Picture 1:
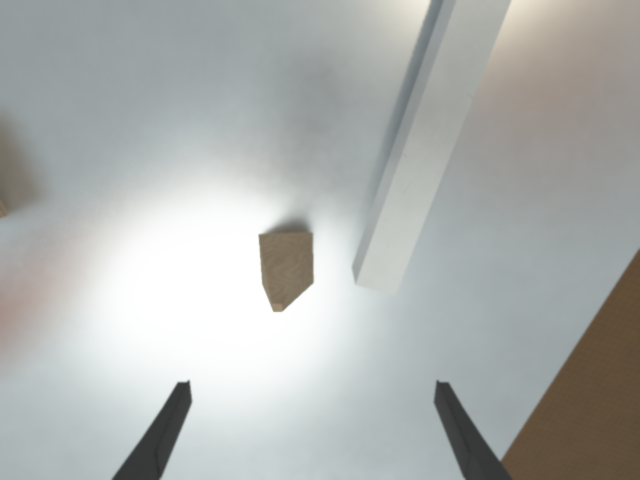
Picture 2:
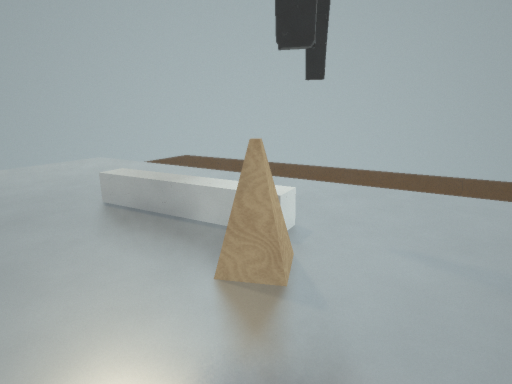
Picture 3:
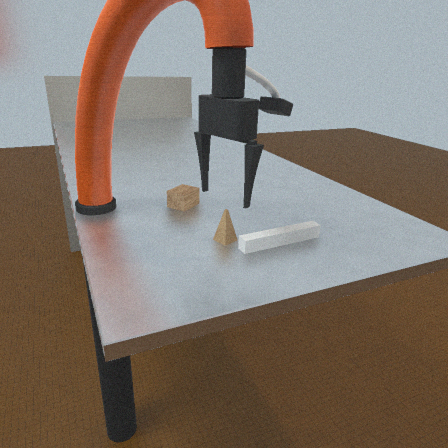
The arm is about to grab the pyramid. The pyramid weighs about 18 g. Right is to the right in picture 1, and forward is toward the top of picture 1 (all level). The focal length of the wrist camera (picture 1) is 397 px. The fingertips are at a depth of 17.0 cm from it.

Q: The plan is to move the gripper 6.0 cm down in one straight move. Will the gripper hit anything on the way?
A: No

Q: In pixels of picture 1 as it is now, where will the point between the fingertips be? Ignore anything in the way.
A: (314, 318)

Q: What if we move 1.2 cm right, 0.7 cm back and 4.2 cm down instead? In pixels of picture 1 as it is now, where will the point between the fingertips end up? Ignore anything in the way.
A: (336, 347)

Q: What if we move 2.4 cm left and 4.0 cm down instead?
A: (267, 338)
